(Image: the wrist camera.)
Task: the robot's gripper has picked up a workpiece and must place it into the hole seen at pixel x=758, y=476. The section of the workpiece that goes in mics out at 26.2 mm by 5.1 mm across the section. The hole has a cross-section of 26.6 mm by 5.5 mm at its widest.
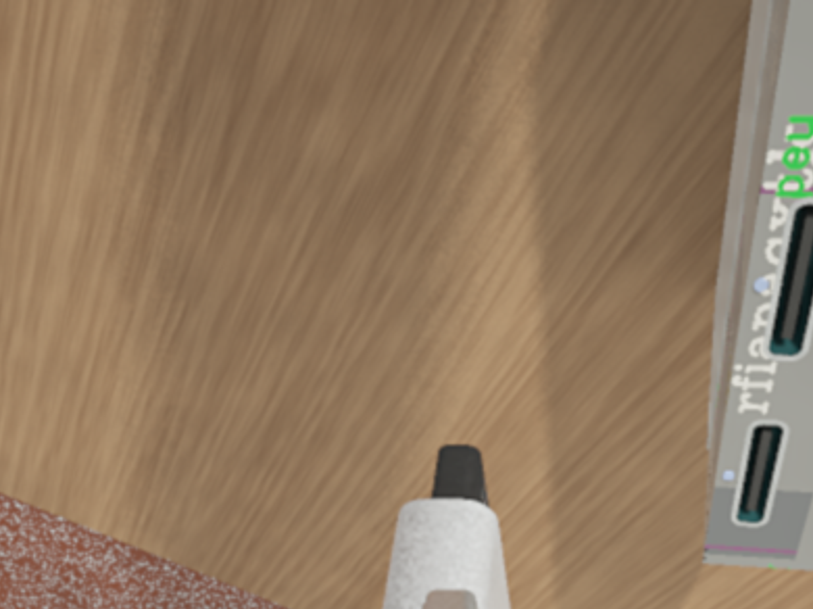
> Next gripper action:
Swing the workpiece's tail end 3° to the left, pivoting on its leading end. Move the workpiece 42.0 mm to the right and 47.9 mm further from the camera. Then slide it straight in.
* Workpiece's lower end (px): (471, 518)
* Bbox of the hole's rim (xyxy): [736, 424, 783, 522]
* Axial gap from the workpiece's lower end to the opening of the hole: 53.6 mm
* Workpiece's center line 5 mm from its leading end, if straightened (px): (465, 550)
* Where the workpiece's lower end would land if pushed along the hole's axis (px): (524, 233)
